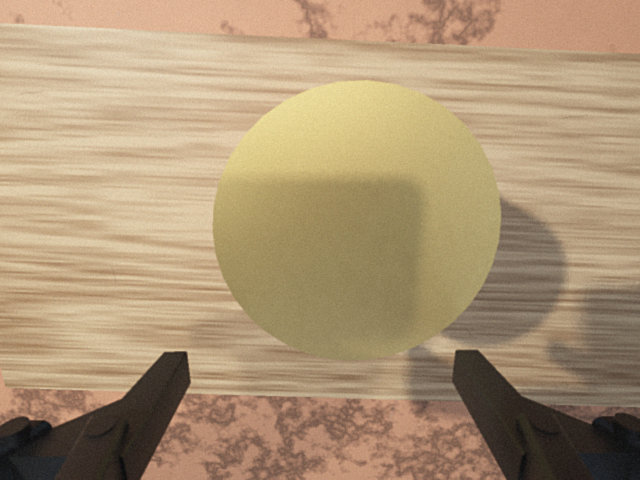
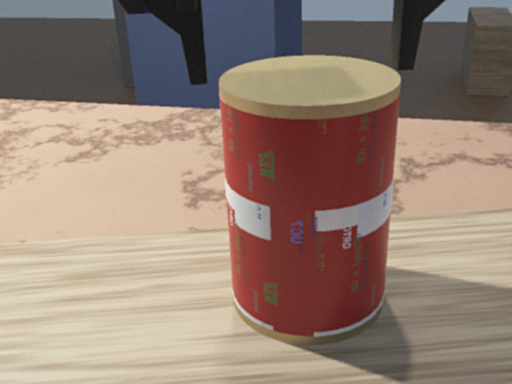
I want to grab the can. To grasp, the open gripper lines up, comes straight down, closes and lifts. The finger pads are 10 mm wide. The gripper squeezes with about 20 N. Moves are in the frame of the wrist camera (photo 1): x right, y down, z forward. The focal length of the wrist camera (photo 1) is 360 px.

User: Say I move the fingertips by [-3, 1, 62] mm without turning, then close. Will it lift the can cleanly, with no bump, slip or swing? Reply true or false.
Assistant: false

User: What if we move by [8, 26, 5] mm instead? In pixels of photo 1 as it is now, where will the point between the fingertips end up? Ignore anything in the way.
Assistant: [352, 457]

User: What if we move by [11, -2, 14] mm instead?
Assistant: [360, 343]

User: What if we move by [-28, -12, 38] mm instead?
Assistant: [242, 297]

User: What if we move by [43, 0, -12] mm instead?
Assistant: [516, 385]

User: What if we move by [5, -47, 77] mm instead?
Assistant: [332, 208]

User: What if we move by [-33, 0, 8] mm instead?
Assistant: [201, 357]
